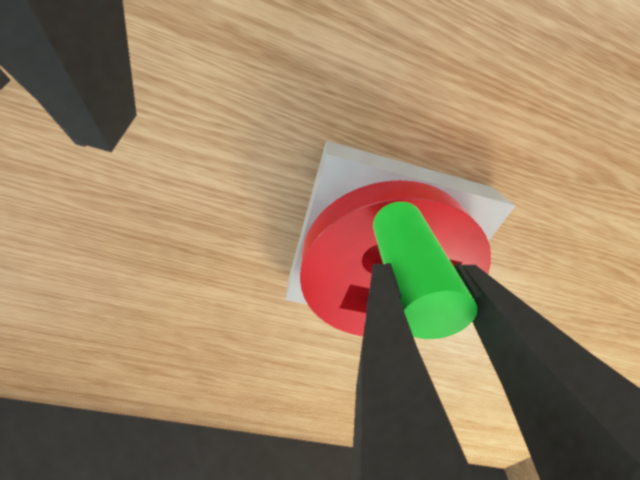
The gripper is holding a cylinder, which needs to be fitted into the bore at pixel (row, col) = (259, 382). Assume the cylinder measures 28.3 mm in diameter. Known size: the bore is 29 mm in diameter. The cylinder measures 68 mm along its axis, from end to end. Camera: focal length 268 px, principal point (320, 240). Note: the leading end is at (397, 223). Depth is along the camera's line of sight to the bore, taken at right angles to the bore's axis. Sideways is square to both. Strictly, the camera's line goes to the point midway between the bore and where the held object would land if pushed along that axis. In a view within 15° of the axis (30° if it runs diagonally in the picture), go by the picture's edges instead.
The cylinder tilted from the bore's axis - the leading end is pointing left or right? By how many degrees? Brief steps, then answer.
Leading end at (397, 223)
50 mm back along its center line: (423, 283)
If it were straight, that would be at (423, 283)
The difference has a component of 0.0 px right
At about 2.39 px/mm, that's 0.0 / 2.39 = 0.0 mm
Its back end leans asin(0.0 / 50) = 0° that way
Answer: 0 degrees

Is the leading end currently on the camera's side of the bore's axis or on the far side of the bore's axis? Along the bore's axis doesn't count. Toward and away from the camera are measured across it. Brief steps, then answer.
Leading end at (397, 223), bore at (382, 259)
Gap along the axis ≈ 11.4 mm
Pushed straight in, it lands at (393, 213)
Its miss has a component of 40.4 px towards the camera
Scale that way ≈ 1.2 px/mm
Offset = 40.4 / 1.2 = 33.7 mm
Answer: camera's side

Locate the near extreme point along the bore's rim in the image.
(376, 244)

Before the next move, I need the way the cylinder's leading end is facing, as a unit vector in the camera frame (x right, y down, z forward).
[0.01, -0.58, 0.82]

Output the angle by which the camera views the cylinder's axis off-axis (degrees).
35 degrees

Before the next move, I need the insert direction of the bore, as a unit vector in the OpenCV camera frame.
[0.01, -0.58, 0.82]

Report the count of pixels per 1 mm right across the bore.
1.4
